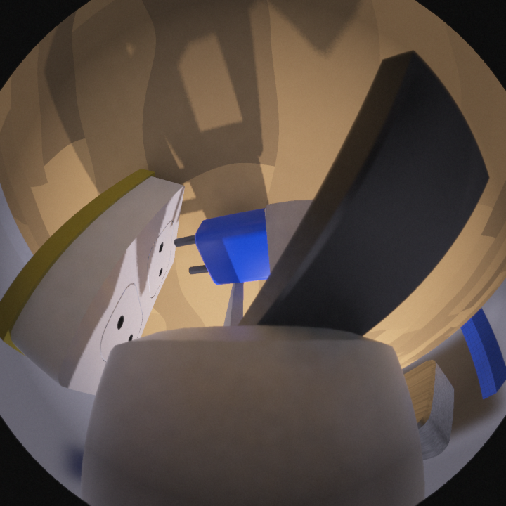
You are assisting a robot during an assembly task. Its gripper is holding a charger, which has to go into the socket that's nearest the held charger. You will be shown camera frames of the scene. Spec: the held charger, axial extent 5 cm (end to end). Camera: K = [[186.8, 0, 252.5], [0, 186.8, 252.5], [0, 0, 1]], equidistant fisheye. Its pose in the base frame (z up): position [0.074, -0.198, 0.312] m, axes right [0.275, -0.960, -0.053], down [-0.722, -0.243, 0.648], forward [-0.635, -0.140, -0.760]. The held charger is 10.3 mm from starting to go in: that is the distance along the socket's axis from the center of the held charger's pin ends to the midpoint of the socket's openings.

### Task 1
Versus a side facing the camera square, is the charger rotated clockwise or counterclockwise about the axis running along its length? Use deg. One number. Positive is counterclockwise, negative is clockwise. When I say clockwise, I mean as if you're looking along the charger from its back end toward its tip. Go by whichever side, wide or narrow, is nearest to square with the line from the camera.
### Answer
34
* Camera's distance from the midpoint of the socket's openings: 10.0 cm

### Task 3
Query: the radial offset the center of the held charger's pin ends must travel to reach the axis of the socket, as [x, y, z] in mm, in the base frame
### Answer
[-0.2, 0.0, 6.9]

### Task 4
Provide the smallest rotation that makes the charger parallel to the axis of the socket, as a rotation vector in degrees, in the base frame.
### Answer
[-1, 0, -33]
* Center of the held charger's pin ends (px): [183, 257]
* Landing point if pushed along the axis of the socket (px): [165, 251]

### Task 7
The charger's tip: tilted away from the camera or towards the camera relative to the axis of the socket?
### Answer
Away

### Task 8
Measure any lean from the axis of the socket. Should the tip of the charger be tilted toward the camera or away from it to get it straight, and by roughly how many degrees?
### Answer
Toward the camera, 26°
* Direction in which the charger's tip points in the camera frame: [-0.98, 0.14, 0.17]

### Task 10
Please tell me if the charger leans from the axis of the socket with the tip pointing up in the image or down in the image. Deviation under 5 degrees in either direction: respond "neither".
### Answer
Down

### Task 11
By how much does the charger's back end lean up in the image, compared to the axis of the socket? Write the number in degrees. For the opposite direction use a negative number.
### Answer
22

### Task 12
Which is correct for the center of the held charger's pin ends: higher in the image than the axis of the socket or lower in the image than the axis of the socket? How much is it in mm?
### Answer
Higher, 5 mm
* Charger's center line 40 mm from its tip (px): [256, 246]

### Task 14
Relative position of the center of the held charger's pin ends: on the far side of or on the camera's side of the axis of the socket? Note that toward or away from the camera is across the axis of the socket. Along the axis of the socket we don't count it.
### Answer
Far side
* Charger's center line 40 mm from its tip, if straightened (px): [252, 279]

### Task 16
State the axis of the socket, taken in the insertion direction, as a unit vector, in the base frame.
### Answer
[0.09, 1.00, 0.00]
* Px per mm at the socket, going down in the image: 1.9
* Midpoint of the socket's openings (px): [160, 260]
